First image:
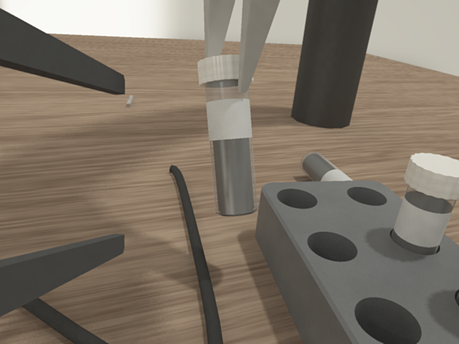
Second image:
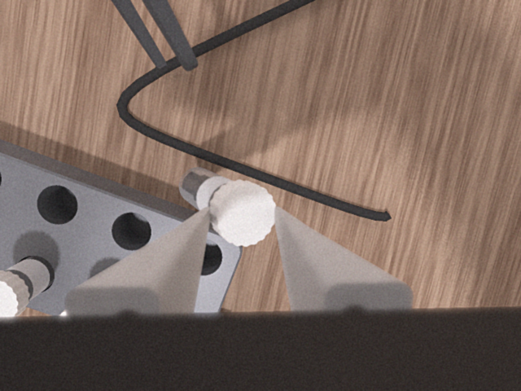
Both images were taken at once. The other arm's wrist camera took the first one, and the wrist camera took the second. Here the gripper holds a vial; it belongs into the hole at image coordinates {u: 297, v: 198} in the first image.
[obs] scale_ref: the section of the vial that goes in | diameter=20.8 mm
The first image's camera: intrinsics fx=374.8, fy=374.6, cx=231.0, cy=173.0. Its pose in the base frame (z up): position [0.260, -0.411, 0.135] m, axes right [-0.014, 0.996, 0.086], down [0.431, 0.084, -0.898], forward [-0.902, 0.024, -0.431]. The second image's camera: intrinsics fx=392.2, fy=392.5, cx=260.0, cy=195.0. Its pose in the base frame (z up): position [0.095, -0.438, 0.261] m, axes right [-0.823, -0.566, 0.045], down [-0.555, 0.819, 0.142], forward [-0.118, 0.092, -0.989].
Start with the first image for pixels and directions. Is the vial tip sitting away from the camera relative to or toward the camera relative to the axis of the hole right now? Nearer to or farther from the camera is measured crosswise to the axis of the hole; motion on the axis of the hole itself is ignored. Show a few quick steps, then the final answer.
The first image: tip at [236, 212], hole at [297, 198]
The second image: tip at [196, 185], hole at [203, 257]
Let g be the gap along the axis, d the offset away from the first image's camera, and s the offset to the right in the first image
s ≈ -30.1 mm
In the first image it looks -12.4 mm out along the axis: 0.88 g + 0.47 d + 0.04 s = -12.4
In the second image it looks -16.4 mm across the axis (right is positive): 0.91 d - 0.41 s = -16.4
Solving: g = 4.1 mm, d = -31.6 mm
So: Toward

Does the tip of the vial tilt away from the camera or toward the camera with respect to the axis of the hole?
Toward

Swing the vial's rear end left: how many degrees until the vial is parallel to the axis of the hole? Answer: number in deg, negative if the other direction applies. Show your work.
Tip at [236, 212]
50 mm back along its center line: [228, 110]
If it were straight, that would be at [247, 114]
The difference has a component of 23.3 px left
At about 2.17 px/mm, that's 23.3 / 2.17 = 10.7 mm
Its rear end leans asin(10.7 / 50) = 12° that way, so its tip points right
So: -12
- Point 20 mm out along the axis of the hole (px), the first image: [303, 166]
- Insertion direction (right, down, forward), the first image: [-0.09, 0.90, 0.43]
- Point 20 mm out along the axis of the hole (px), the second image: [199, 268]
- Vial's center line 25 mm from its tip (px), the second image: [210, 193]
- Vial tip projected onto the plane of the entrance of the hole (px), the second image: [197, 184]
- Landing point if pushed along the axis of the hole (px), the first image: [235, 218]

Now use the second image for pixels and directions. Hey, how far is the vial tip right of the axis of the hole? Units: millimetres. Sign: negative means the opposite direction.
-2.4

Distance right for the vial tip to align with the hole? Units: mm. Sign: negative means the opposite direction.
2.4

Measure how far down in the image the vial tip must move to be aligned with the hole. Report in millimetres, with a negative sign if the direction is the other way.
43.5

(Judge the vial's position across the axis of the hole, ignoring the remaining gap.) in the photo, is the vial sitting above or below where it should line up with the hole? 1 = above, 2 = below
1
